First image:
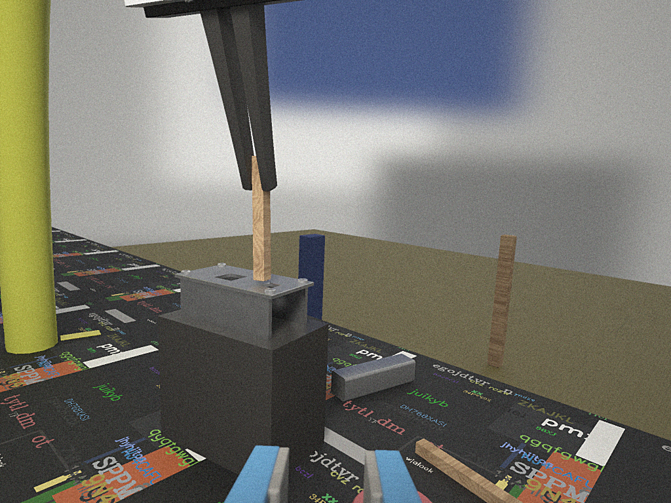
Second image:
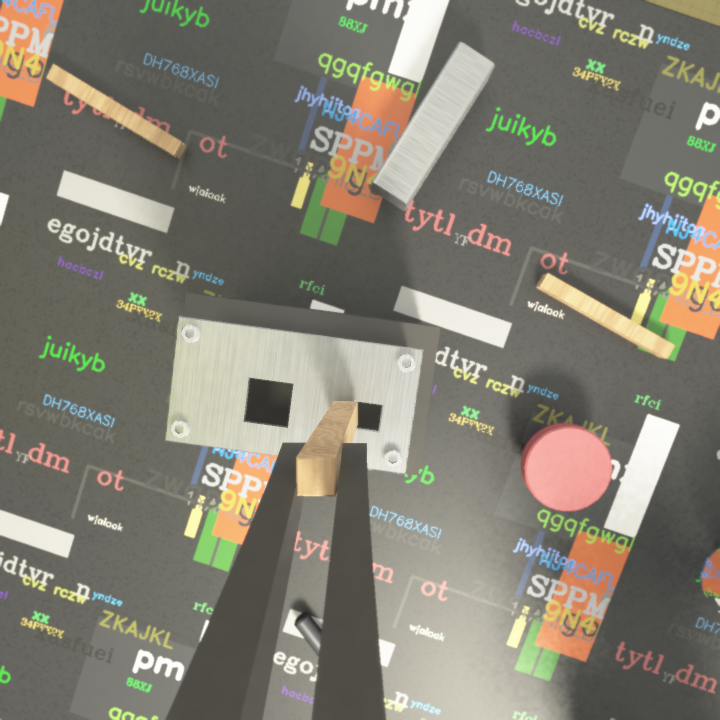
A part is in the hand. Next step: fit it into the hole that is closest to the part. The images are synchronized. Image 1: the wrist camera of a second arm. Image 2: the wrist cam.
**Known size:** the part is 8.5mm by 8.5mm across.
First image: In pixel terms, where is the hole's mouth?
[270, 285]
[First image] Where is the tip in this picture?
[262, 279]
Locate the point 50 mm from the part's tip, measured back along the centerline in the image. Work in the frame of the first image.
[261, 206]
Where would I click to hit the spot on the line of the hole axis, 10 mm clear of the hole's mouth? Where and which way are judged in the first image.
[270, 270]
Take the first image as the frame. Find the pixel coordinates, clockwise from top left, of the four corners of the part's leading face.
[253, 280], [260, 277], [270, 279], [264, 281]
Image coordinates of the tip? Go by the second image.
[345, 412]
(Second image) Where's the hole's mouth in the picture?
[367, 416]
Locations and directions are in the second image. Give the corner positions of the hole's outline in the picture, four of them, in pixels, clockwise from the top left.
[355, 401], [382, 405], [378, 431], [352, 427]
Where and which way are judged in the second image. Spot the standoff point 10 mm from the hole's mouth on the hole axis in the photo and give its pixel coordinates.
[366, 421]
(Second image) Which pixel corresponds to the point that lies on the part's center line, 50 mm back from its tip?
[331, 443]
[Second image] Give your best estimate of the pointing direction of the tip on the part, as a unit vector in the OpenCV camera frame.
[0.05, -0.08, 1.00]
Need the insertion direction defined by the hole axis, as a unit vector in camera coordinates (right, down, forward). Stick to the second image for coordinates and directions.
[0.03, -0.08, 1.00]
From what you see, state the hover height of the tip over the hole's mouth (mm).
2.4 mm
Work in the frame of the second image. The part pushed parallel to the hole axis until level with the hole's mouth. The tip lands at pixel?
[346, 411]
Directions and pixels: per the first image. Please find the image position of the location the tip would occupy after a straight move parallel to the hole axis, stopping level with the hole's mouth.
[262, 283]
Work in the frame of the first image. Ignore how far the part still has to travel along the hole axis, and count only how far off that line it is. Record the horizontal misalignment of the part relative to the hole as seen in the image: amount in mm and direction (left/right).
5.6 mm left
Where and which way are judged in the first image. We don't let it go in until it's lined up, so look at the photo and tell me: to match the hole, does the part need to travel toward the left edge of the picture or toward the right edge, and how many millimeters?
Toward the right edge, 5.6 mm
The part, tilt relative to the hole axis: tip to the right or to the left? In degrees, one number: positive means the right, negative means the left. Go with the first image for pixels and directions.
1
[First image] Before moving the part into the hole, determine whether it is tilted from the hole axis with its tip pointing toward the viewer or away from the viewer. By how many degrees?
Toward, 1 deg
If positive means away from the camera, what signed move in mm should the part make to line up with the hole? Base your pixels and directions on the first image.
-5.6 mm
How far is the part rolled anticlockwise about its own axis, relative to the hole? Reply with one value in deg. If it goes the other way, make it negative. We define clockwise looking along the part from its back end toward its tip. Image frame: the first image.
8
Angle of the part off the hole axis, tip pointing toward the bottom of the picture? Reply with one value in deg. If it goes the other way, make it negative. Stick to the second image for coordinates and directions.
0
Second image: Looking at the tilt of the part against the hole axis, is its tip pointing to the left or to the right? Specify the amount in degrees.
Right, 2 deg
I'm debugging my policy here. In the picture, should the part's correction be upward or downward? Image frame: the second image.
Downward
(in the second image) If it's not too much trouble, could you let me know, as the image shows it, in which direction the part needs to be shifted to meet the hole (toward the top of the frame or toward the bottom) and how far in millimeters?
Toward the bottom of the frame, 1.8 mm
